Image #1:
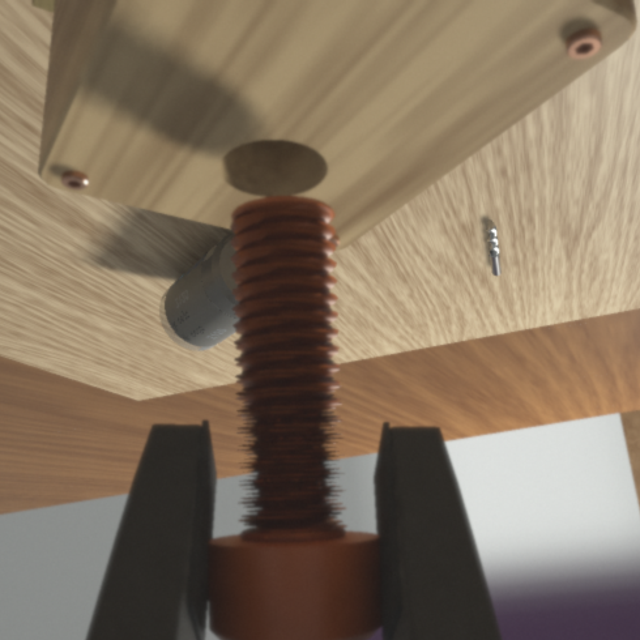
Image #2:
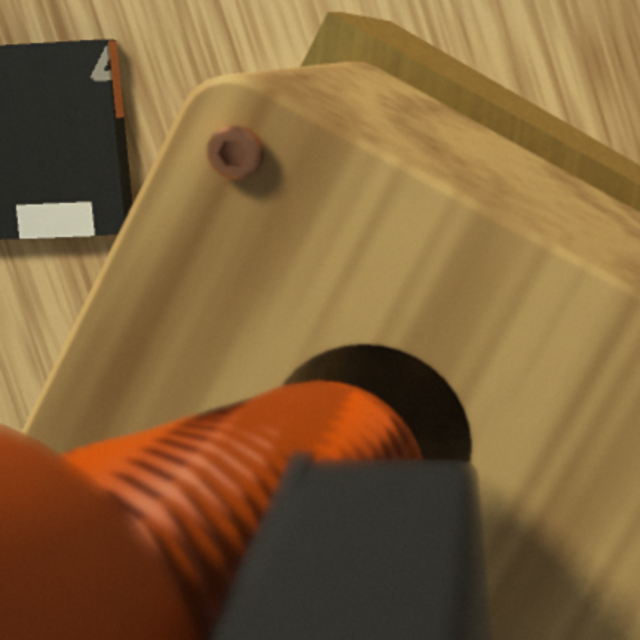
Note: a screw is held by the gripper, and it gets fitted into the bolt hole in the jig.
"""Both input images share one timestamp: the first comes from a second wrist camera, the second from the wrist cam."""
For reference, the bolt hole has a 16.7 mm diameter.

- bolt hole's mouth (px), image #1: [273, 170]
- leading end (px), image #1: [282, 211]
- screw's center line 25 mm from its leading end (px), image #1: [287, 376]
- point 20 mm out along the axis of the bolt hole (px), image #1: [273, 290]
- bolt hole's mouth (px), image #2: [368, 443]
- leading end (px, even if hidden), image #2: [324, 483]
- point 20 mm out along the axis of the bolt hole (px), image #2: [286, 546]
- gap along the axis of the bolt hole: 7 mm
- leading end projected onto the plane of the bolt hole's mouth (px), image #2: [352, 449]
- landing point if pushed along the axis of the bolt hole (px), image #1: [282, 168]
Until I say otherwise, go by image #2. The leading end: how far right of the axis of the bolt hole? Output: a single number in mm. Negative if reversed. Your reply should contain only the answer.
-1
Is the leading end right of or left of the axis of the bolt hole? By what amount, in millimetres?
1 mm left
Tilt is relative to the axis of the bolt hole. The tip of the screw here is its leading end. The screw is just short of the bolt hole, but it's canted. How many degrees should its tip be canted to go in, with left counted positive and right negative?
+2°
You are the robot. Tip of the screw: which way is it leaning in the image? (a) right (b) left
a
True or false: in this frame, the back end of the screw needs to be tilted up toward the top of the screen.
False
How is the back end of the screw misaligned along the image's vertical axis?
Tilted up
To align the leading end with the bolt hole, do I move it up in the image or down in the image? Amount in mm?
1 mm up
